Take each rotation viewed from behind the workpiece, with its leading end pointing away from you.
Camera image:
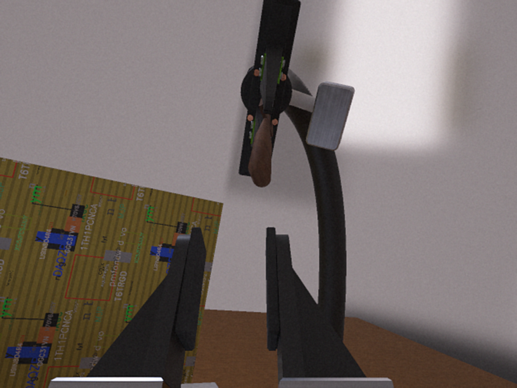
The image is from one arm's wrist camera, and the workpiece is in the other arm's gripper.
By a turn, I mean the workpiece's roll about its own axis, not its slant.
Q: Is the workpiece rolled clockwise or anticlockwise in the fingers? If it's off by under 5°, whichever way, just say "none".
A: Clockwise
